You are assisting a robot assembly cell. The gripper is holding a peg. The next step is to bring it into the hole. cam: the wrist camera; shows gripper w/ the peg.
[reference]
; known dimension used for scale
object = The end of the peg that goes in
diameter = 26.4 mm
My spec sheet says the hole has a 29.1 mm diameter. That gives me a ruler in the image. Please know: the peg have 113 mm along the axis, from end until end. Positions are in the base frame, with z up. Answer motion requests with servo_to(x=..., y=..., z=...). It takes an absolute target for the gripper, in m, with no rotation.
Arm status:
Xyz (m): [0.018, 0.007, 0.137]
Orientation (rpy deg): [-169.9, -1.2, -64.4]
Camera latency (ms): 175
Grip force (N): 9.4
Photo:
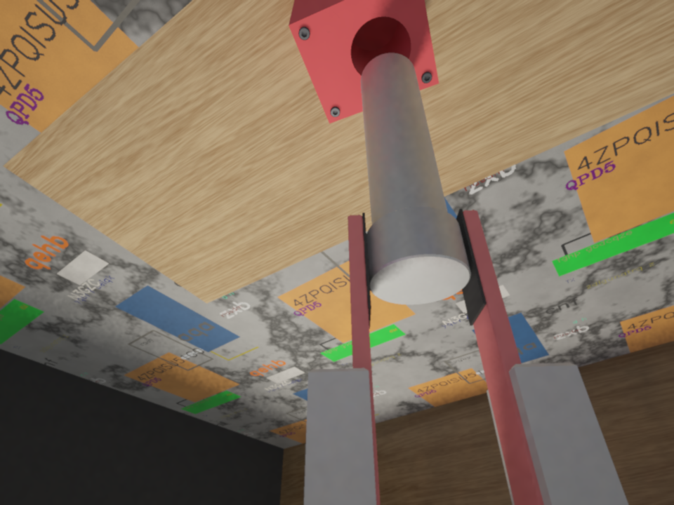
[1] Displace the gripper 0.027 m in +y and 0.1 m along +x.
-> servo_to(x=0.118, y=0.034, z=0.137)
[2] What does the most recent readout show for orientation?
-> [-169.9, -1.2, -64.4]
